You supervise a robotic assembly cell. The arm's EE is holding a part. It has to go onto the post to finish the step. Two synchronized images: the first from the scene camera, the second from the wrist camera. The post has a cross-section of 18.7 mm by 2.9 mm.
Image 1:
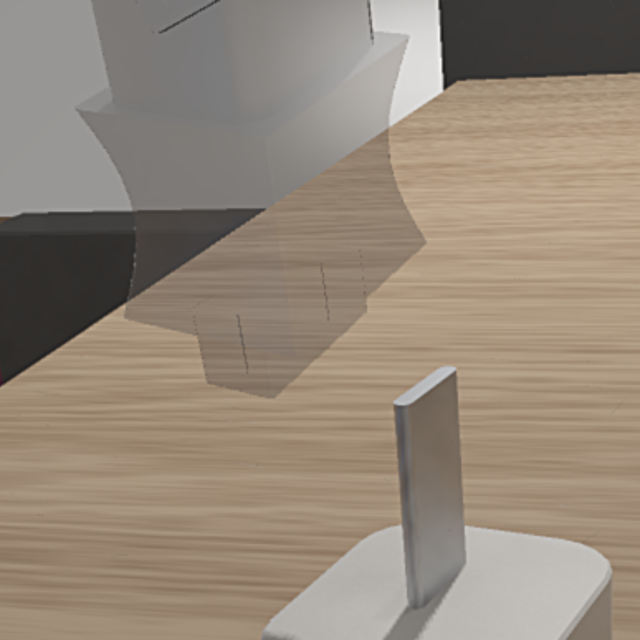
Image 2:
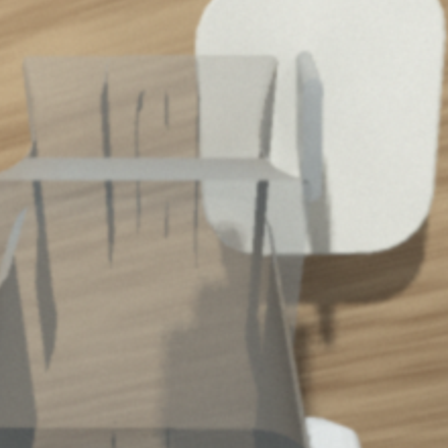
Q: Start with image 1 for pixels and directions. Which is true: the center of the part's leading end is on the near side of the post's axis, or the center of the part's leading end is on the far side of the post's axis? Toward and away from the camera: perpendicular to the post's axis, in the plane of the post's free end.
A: far side
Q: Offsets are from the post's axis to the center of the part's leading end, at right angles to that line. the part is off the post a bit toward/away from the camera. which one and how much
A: away, 12.1 mm
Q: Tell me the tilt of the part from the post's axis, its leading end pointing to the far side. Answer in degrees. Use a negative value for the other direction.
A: 13.9
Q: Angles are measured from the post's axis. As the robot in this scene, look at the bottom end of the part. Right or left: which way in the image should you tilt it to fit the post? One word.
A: left
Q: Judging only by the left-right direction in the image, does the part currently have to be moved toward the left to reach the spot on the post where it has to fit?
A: No
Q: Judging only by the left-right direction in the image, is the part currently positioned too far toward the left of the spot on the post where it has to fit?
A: Yes
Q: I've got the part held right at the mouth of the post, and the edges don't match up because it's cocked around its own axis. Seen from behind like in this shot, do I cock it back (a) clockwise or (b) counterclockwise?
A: b
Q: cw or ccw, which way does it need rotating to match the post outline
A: ccw
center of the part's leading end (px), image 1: (289, 346)
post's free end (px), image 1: (425, 385)
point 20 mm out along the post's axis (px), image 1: (417, 256)
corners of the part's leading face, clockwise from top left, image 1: (204, 383), (303, 297), (369, 311), (273, 401)
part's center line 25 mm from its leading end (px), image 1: (267, 202)
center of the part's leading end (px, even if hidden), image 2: (153, 151)
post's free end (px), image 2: (312, 141)
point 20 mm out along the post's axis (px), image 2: (320, 175)
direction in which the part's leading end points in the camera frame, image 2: [0.01, -0.62, 0.78]
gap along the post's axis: 4.2 mm
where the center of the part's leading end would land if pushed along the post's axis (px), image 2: (156, 145)
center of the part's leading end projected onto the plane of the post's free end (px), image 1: (291, 371)
